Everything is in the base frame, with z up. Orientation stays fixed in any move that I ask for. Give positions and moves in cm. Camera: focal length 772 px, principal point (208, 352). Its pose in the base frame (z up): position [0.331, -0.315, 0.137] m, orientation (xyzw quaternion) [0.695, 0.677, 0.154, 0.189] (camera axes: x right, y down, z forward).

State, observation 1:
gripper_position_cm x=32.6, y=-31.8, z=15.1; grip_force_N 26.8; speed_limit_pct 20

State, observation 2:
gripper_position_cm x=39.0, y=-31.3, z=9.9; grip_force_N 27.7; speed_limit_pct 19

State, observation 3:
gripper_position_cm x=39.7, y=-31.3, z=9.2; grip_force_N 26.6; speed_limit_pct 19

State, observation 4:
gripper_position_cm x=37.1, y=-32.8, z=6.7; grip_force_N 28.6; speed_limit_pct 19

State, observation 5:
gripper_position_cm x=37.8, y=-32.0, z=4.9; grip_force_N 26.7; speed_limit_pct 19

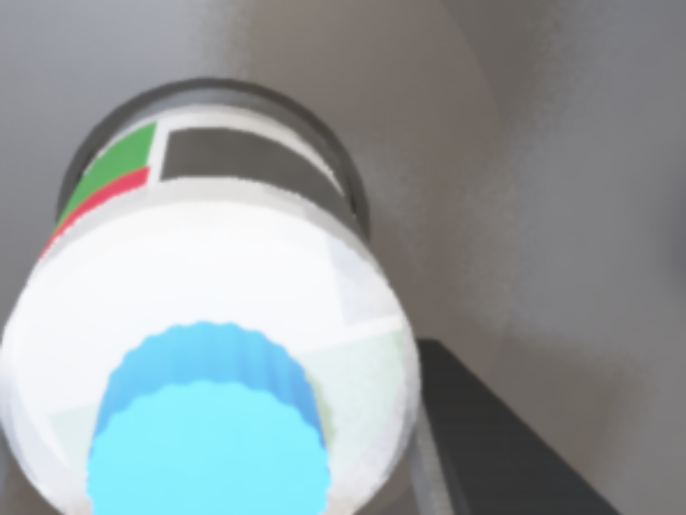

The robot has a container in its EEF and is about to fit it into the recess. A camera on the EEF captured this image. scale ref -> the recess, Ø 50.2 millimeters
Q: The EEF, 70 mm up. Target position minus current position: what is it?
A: x=0.0, y=0.0, z=7.0

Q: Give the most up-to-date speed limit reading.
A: 19%
